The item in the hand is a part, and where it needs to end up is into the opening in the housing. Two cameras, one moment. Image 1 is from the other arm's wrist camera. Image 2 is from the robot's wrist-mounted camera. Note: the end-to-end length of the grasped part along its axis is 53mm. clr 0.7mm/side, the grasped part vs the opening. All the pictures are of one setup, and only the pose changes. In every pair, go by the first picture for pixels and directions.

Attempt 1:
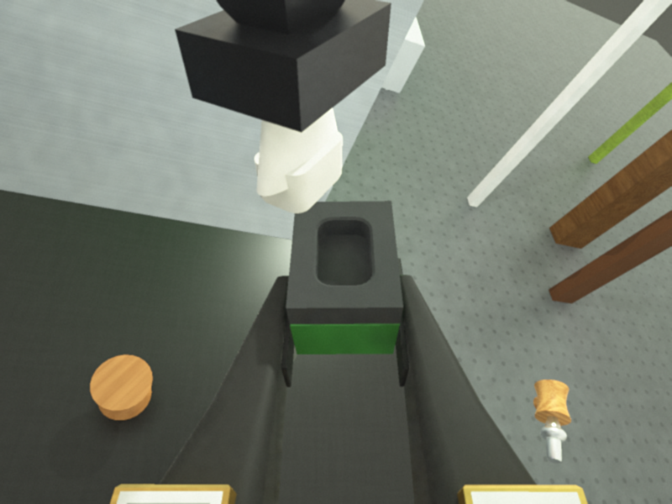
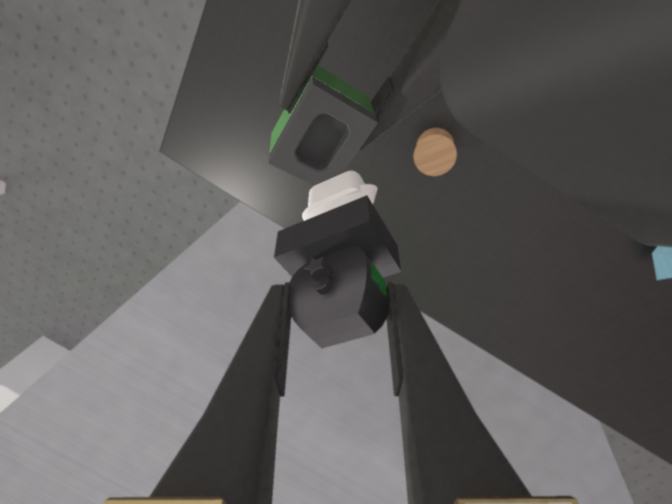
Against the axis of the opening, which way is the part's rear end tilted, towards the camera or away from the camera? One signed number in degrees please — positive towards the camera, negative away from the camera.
-6
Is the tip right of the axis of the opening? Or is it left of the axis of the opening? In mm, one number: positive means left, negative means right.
8.2
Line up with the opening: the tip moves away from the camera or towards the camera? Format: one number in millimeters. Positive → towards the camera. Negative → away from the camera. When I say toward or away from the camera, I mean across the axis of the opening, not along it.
6.0
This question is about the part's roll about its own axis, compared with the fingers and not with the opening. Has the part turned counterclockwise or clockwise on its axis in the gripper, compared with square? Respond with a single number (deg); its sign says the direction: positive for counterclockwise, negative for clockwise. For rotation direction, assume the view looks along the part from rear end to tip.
28
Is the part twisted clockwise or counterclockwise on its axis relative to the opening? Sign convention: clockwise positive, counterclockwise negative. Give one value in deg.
30
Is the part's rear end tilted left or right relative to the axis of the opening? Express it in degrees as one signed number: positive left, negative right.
-2

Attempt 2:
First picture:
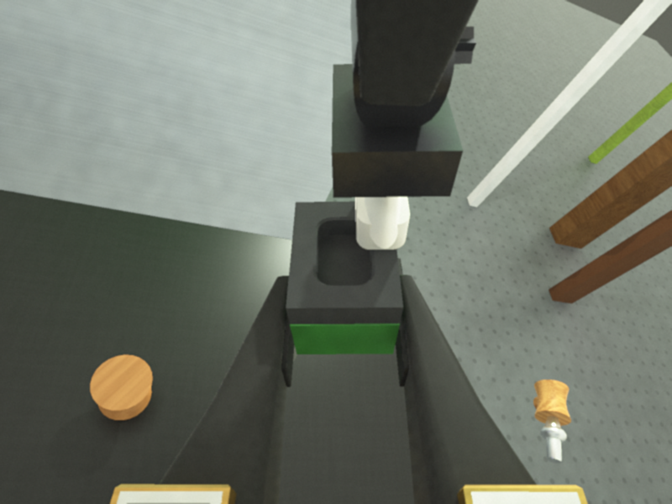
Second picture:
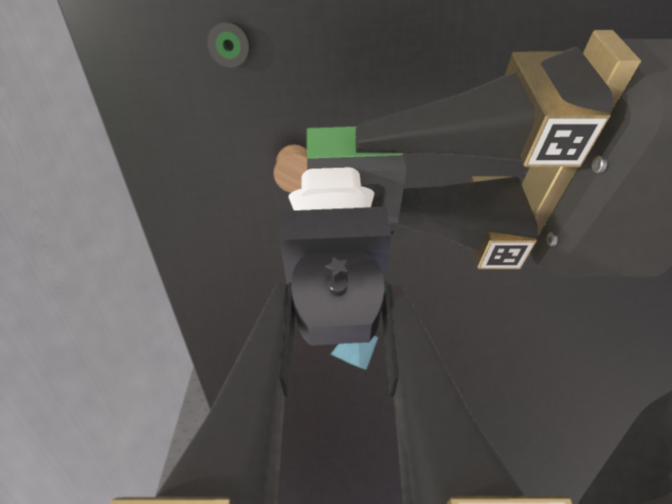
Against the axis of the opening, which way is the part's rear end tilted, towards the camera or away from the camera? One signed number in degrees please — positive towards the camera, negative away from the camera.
0
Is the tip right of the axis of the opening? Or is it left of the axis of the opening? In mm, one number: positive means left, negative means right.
-8.0
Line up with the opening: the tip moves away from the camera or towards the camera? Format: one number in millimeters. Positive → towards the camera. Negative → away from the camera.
8.7
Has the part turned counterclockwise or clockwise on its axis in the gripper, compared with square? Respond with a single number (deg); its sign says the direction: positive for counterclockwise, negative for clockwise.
0
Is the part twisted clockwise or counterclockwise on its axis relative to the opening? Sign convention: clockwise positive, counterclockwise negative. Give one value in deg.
0
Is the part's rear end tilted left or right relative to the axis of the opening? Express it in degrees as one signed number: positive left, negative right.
0

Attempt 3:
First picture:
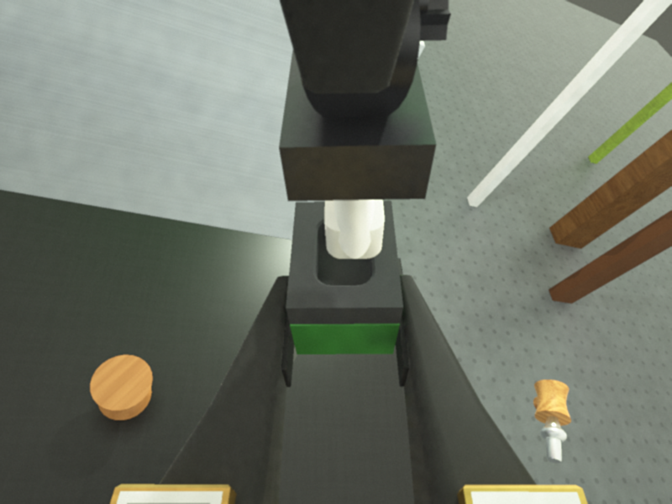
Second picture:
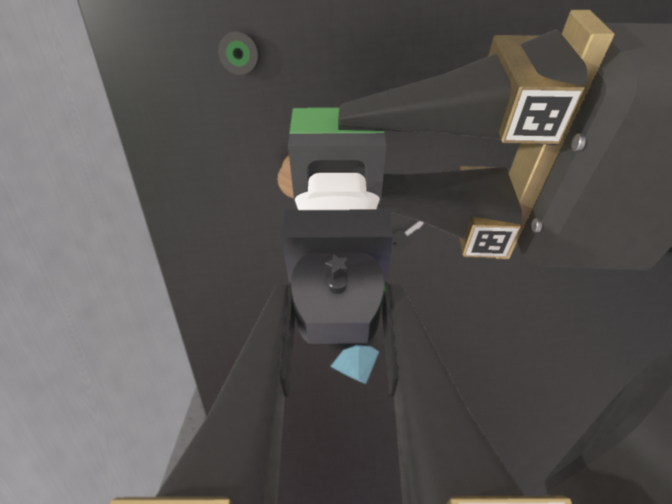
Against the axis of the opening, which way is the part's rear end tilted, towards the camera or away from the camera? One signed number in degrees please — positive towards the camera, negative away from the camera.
0
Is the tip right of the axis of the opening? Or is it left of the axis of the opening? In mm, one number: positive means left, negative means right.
-2.1
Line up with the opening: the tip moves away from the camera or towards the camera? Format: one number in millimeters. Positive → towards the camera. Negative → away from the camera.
0.1
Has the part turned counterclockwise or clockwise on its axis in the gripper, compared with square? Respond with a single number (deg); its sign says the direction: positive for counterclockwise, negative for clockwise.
0
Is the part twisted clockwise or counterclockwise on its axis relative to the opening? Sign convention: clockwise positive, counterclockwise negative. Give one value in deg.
0
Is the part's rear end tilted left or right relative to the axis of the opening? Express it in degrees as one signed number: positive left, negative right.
0

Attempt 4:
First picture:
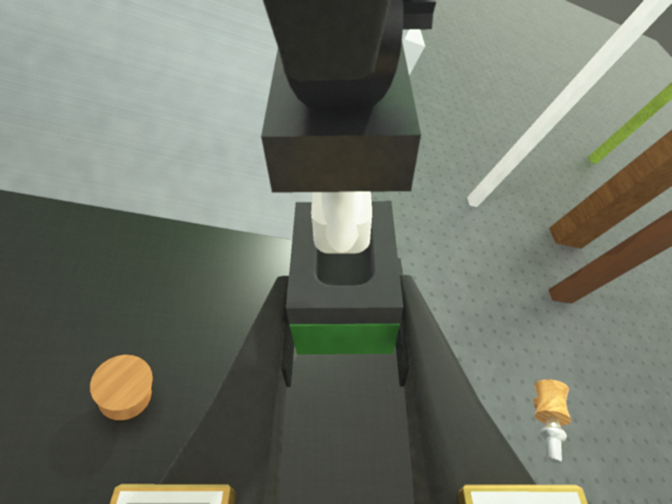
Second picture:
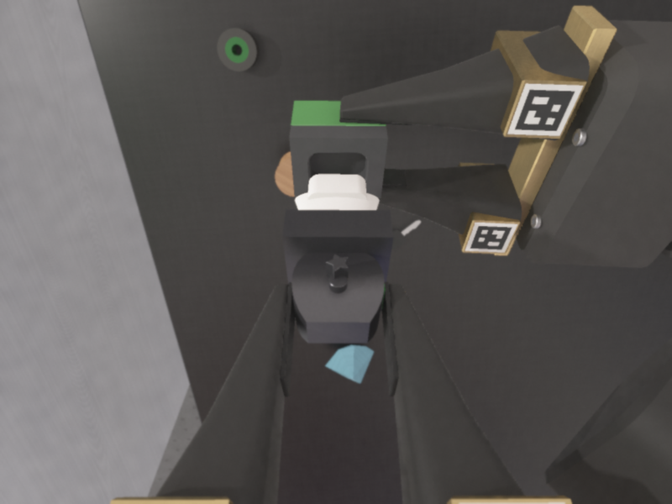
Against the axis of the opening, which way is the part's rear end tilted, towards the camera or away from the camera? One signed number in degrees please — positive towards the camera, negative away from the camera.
0
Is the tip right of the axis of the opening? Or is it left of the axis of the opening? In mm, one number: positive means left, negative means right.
0.4
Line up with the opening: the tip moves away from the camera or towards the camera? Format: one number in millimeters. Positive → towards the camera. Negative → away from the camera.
0.3
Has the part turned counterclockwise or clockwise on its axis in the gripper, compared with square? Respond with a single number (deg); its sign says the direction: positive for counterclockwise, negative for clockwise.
-1
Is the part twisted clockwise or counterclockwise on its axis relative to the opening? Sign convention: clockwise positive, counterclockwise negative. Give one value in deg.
0
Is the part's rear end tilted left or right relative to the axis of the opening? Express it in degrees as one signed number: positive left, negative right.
0

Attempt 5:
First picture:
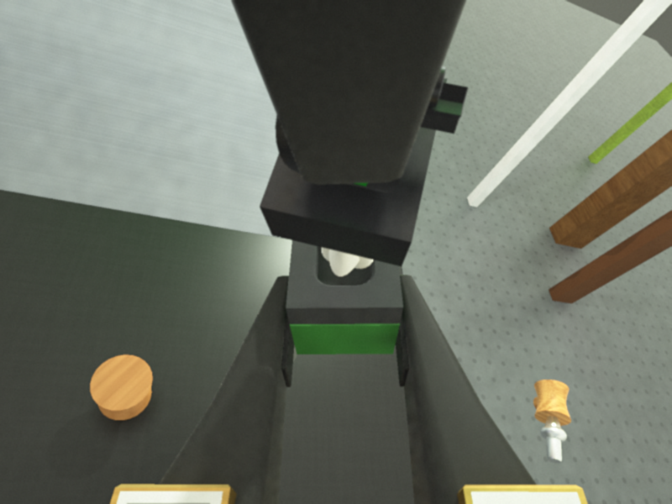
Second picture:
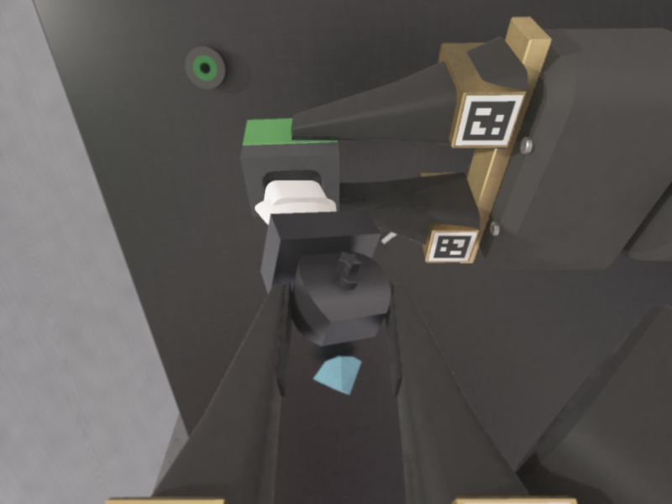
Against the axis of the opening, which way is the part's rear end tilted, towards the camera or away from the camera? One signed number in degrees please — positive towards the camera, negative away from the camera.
17
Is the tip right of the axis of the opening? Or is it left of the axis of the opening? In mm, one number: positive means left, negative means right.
-2.3
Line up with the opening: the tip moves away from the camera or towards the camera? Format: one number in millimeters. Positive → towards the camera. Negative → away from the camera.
0.3
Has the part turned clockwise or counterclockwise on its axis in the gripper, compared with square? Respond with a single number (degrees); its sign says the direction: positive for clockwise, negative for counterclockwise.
15
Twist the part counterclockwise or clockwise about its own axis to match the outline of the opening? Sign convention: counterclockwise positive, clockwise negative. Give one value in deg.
15
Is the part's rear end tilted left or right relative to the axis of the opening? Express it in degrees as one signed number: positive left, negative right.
0
